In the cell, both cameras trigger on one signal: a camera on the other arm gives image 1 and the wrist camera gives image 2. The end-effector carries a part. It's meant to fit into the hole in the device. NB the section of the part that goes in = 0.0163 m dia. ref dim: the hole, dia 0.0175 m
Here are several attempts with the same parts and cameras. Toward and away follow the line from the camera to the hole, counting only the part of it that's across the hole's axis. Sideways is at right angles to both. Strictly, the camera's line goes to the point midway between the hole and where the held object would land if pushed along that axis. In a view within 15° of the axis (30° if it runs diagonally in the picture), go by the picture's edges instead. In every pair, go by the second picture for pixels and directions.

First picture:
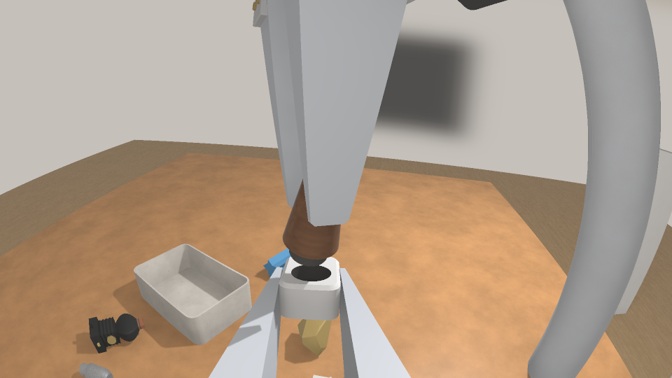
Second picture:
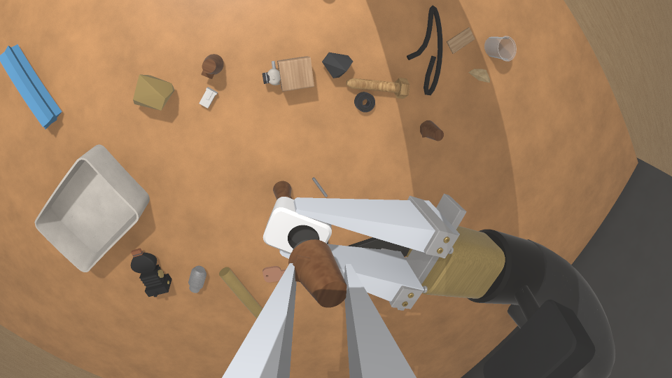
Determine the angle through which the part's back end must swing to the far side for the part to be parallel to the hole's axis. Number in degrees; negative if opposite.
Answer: +4
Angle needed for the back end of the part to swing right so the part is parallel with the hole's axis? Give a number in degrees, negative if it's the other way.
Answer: -20
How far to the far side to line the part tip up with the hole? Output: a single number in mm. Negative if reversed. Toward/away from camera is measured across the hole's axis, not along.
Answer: -2.1
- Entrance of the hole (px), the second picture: [303, 239]
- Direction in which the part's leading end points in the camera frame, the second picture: [-0.37, -0.33, 0.87]

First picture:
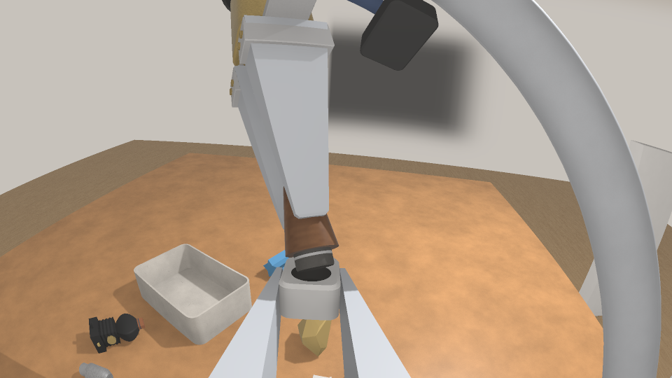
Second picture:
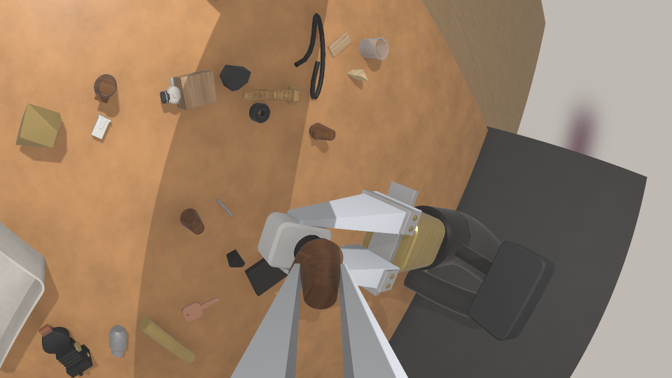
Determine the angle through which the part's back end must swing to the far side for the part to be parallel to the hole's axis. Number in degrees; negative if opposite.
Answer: +19
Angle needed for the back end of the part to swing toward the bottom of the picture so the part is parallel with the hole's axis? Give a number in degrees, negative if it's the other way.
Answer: -25
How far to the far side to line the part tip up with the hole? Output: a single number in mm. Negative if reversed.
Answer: -3.0
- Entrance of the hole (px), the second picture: [308, 249]
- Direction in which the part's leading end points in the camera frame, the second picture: [-0.02, -0.38, 0.93]

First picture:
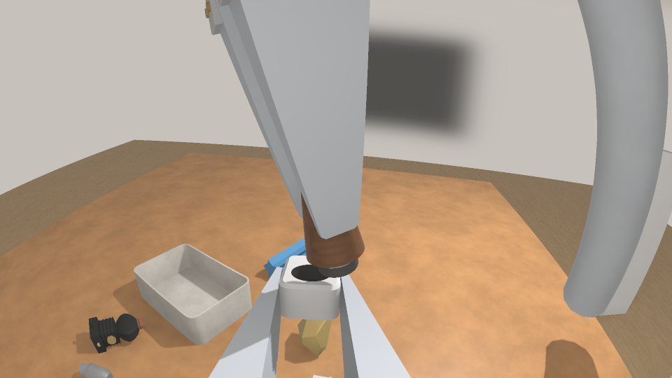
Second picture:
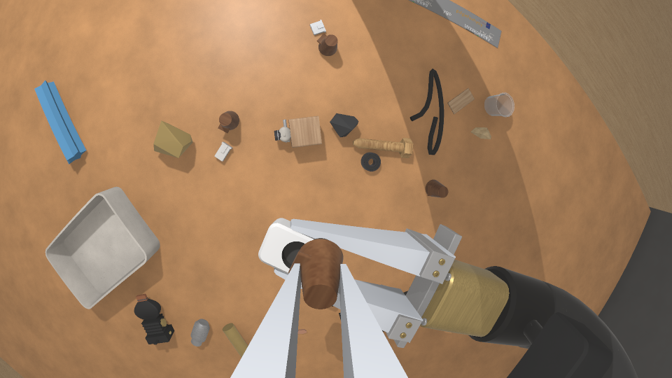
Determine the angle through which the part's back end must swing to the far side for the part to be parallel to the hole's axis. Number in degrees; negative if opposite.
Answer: -14
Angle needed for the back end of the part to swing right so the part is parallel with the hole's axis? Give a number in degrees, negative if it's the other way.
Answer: -8
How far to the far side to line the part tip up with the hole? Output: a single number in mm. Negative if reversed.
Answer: +10.2
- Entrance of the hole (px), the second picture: [297, 256]
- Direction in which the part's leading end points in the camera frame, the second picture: [-0.02, -0.38, 0.93]
